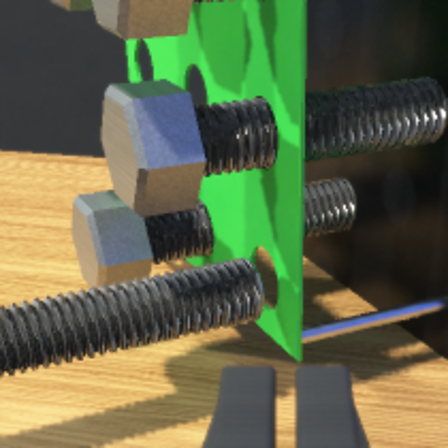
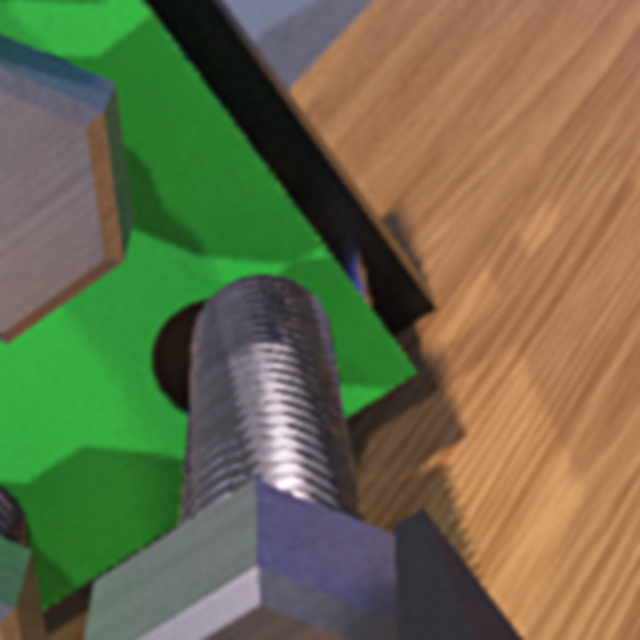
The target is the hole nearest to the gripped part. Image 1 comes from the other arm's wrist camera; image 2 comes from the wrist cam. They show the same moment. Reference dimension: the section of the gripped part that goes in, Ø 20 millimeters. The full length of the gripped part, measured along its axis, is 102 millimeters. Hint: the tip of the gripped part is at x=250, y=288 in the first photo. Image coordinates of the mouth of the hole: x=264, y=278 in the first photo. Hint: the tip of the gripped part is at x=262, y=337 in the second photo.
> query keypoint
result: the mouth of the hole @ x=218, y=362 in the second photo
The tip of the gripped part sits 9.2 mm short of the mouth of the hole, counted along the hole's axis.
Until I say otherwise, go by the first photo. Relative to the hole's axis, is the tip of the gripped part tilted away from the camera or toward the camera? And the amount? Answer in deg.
away, 1°

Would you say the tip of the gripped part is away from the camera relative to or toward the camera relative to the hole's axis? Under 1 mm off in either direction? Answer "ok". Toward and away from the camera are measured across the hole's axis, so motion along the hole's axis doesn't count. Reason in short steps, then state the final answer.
The first photo: tip at x=250, y=288, hole at x=264, y=278
The second photo: tip at x=262, y=337, hole at x=218, y=362
Let g be the gap along the axis, d the offset away from the first photo's camera, and s the offset downward in the first photo
s ≈ 2.2 mm
In the first photo it looks 4.6 mm out along the axis: 0.92 g + 0.4 d = 4.6
In the second photo it looks -3.9 mm out along the axis: 0.37 g + 0.85 d + 0.38 s = -3.9
Solving: g = 9.2 mm, d = -9.6 mm
=> toward

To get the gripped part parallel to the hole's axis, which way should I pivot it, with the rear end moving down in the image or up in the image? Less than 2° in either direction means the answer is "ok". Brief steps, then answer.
Tip at x=250, y=288
50 mm back along its center line: x=91, y=322
If it were straight, that would be at x=90, y=321
The difference has a component of 1.1 px down in the image
At about 3.6 px/mm, that's 1.1 / 3.6 = 0.3 mm
Its rear end leans asin(0.3 / 50) = 0° that way
=> ok
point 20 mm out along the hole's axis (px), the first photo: x=205, y=290
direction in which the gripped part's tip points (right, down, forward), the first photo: [0.88, -0.26, 0.39]
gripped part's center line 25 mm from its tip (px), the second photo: x=265, y=405
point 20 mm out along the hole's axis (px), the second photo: x=214, y=415
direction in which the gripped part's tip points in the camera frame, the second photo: [0.08, -0.40, 0.91]
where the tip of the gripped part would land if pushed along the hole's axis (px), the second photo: x=262, y=315
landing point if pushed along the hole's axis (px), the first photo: x=277, y=283
